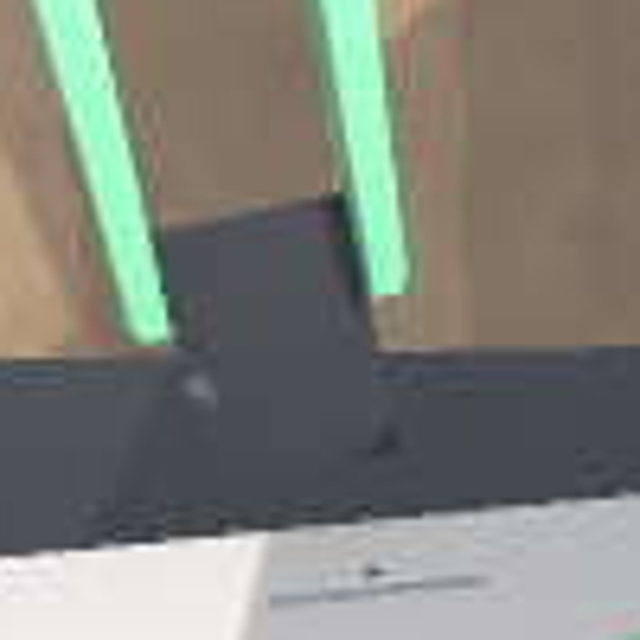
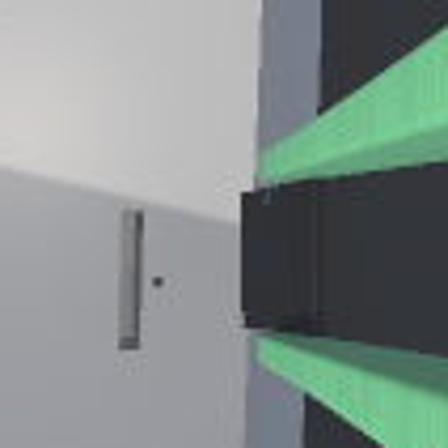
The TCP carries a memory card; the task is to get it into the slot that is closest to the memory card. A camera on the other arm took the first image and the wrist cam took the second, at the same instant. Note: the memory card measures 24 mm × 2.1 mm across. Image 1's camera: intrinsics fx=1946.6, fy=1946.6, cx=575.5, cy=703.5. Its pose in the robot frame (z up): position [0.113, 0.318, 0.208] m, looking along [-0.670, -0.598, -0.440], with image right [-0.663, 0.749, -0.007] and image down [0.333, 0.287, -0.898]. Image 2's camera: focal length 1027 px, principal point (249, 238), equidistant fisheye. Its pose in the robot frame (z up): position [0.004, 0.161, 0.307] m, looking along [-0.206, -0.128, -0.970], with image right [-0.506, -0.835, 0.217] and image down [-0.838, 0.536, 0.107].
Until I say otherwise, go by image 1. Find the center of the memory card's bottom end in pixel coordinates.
(307, 470)

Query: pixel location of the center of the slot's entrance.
(379, 589)

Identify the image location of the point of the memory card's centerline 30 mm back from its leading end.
(250, 229)

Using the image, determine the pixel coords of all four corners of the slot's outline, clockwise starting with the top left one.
(269, 594), (482, 572), (489, 583), (272, 607)

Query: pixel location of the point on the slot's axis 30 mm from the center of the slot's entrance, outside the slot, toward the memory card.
(365, 341)

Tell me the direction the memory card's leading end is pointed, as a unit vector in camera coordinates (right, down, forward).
[0.18, 0.92, 0.35]

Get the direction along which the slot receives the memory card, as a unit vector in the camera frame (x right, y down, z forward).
[0.01, 0.90, 0.44]

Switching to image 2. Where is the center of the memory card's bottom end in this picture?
(247, 260)

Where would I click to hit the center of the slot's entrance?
(131, 281)

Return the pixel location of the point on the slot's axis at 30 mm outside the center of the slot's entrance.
(151, 309)

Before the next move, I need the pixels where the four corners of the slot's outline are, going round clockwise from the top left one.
(122, 211), (143, 211), (139, 350), (119, 349)

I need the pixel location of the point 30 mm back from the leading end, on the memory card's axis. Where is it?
(314, 257)

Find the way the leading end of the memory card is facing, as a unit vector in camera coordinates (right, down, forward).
[-0.34, 0.04, 0.94]

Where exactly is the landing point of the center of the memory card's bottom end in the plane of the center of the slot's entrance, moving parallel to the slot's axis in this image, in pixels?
(237, 254)

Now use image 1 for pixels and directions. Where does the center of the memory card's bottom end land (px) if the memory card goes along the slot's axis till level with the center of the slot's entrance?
(311, 535)

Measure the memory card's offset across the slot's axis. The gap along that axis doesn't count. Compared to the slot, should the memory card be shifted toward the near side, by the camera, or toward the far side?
Toward the near side, 19.0 mm.

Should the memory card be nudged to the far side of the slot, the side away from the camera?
No

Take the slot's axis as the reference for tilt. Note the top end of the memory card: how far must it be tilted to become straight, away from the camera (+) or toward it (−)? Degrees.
-6°

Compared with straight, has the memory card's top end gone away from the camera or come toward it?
Away

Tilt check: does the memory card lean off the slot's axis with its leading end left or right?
Right

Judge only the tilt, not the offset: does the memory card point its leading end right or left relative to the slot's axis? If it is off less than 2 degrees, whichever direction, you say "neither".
Right

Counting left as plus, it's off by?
7.8 mm

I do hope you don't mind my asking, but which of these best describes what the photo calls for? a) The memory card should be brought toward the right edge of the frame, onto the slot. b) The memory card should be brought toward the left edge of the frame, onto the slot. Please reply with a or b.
a
